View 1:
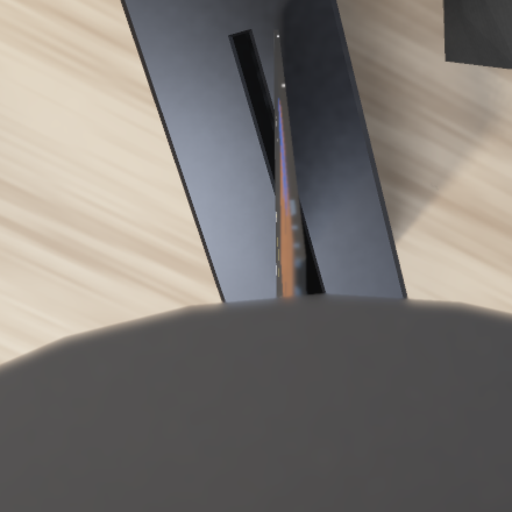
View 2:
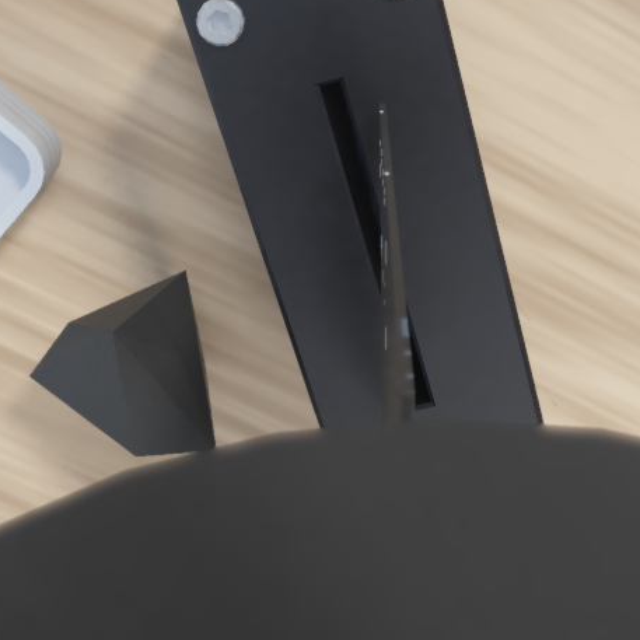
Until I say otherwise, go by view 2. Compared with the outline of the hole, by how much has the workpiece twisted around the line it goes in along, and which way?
Clockwise, 14°.

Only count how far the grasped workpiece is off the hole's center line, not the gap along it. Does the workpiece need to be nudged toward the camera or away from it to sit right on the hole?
Toward it

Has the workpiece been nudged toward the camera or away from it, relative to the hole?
Away from it

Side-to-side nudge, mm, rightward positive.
-0.6 mm

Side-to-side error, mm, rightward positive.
0.6 mm
